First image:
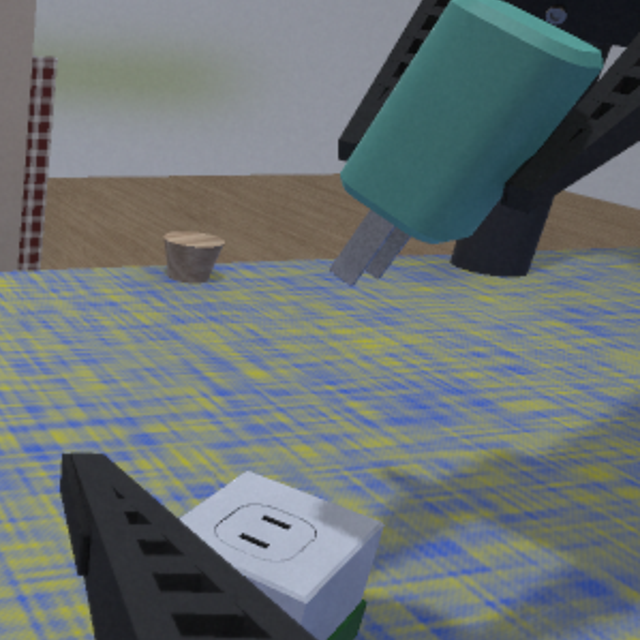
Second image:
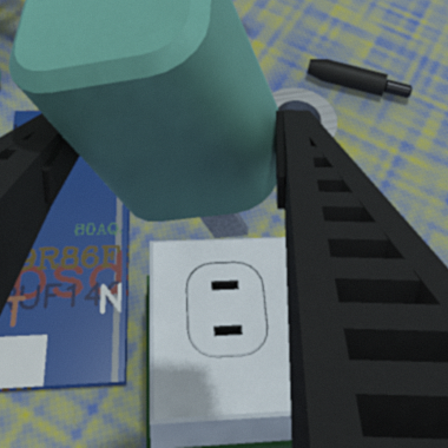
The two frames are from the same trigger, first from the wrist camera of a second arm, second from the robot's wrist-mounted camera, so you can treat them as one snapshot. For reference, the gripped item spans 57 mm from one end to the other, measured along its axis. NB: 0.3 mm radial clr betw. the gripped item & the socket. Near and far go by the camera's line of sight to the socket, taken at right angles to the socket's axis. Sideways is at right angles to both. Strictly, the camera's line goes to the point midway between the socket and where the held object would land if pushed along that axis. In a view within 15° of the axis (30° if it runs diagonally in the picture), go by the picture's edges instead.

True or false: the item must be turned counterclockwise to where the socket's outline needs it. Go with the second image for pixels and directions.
True
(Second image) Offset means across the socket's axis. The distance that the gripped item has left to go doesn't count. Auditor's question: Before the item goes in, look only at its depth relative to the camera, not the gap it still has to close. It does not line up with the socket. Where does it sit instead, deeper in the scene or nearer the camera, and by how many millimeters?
Nearer the camera, 7.6 mm
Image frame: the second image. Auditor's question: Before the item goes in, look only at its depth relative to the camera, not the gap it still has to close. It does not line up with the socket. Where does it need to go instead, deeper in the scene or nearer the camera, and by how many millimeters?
Deeper in the scene, 7.6 mm
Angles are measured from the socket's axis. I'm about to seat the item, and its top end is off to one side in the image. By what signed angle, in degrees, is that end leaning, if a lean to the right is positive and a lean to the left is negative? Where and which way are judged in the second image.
-21°
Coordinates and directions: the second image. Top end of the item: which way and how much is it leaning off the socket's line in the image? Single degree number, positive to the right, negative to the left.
-21°
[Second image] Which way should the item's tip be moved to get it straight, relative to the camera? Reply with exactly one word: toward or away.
toward
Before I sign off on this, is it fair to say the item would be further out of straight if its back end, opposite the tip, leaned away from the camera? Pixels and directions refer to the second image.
No
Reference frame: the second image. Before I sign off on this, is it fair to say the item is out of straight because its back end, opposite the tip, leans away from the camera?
No
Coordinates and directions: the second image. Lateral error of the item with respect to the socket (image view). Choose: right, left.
Left
